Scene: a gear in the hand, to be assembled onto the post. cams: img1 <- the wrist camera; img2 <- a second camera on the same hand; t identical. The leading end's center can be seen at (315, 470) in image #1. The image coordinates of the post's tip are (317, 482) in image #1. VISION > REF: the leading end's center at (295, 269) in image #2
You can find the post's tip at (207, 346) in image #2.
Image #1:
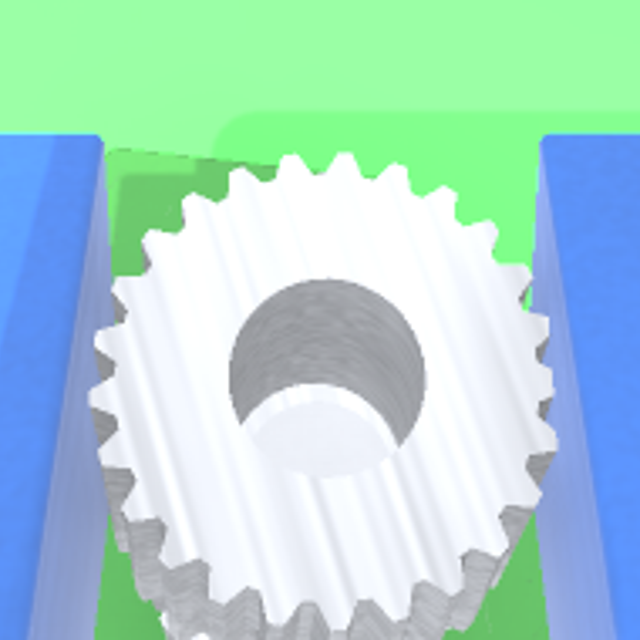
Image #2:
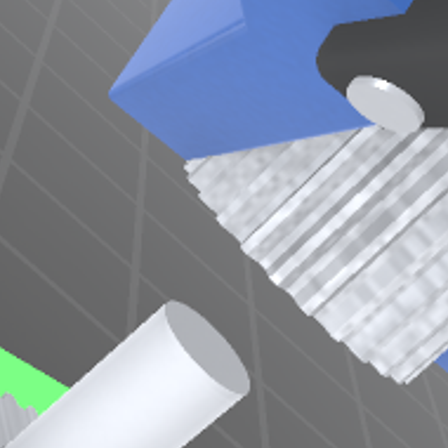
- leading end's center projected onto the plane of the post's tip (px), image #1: (309, 495)
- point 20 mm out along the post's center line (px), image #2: (387, 192)
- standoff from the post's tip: 10.5 mm
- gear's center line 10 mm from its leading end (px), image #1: (321, 424)
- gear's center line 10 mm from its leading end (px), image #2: (386, 183)
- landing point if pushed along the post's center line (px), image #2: (204, 348)

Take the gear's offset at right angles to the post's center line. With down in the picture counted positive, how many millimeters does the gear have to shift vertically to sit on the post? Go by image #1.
-0.8 mm

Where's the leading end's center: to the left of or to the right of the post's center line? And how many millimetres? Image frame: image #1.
0.5 mm left

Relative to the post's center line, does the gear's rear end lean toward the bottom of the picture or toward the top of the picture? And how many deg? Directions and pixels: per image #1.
5.9° up
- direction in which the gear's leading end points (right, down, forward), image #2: [-0.65, 0.69, 0.33]
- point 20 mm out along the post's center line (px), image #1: (329, 429)

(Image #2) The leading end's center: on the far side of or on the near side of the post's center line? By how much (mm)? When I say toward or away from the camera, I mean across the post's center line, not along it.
1.0 mm to the near side

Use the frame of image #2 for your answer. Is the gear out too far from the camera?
No
